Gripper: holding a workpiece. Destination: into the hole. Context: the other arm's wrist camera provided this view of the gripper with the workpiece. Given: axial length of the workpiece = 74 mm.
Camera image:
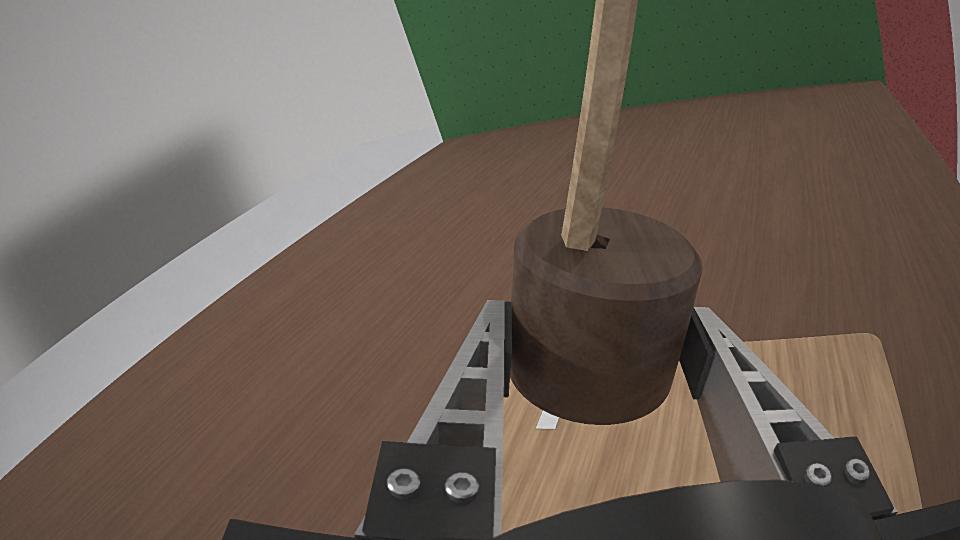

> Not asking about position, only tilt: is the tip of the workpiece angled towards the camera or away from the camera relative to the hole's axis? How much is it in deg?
6° away
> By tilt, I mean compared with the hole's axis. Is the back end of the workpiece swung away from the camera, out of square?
No
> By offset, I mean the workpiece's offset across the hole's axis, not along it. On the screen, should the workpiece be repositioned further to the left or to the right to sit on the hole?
It should be repositioned further to the right.
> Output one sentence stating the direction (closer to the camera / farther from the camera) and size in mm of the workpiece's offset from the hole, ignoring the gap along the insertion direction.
The workpiece is 2.6 mm closer to the camera.
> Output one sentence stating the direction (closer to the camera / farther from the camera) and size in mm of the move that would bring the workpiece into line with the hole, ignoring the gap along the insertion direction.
Move it 2.6 mm farther from the camera.
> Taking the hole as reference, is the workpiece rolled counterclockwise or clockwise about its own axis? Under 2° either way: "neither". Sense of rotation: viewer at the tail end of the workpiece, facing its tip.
clockwise
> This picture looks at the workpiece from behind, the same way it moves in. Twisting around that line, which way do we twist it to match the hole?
Counterclockwise.
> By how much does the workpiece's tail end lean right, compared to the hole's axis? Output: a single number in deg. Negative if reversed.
+4
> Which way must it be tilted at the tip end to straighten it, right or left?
right
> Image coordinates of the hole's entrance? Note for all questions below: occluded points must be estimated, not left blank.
[591, 240]
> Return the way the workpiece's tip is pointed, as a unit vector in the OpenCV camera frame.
[-0.06, 0.80, 0.59]
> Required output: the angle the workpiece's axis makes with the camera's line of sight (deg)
58
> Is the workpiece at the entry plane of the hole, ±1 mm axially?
yes
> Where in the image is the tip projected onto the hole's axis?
[591, 238]
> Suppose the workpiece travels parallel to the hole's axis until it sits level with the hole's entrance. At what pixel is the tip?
[577, 244]
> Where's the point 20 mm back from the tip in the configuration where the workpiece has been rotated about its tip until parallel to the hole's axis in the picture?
[587, 147]
